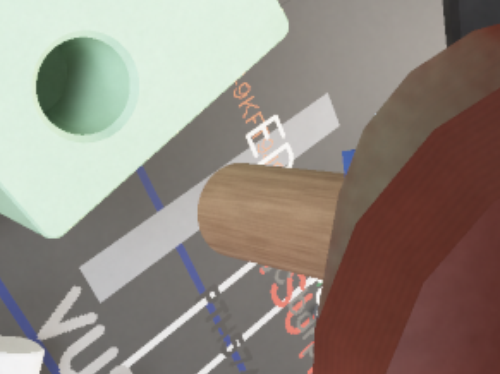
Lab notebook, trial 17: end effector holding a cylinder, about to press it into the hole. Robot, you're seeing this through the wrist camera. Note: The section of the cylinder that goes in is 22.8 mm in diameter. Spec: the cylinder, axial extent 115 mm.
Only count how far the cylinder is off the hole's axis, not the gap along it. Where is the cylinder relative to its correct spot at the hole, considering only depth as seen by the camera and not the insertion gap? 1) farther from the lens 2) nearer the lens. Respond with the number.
1
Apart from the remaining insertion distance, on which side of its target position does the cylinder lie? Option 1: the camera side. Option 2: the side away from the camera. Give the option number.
2
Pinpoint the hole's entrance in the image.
(88, 87)
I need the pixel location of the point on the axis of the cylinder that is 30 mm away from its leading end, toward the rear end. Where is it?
(317, 223)
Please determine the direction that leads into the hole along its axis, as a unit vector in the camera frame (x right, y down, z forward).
[-0.69, -0.16, 0.70]
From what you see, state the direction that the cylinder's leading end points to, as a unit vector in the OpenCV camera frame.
[-0.68, -0.06, 0.73]
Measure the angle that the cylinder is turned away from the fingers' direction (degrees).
43 degrees
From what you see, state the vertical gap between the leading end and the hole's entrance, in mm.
44.3 mm
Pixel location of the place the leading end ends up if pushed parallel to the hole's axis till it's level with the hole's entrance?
(146, 178)
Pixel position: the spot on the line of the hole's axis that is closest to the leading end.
(178, 106)
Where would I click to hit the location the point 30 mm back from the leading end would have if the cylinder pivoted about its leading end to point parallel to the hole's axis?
(319, 237)
